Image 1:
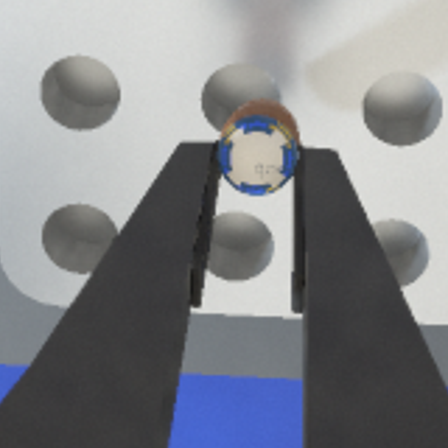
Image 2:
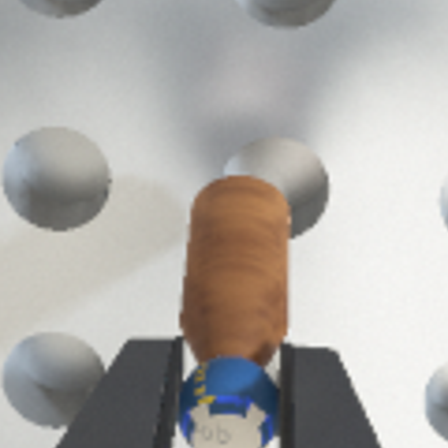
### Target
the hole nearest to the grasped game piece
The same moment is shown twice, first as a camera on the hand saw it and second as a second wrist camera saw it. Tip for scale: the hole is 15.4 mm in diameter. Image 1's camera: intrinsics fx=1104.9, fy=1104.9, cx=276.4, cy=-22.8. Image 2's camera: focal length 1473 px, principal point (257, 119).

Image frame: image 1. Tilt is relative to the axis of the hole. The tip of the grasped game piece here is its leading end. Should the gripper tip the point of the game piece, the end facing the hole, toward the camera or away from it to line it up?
Toward the camera
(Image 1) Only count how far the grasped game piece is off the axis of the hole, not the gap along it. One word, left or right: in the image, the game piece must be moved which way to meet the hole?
left
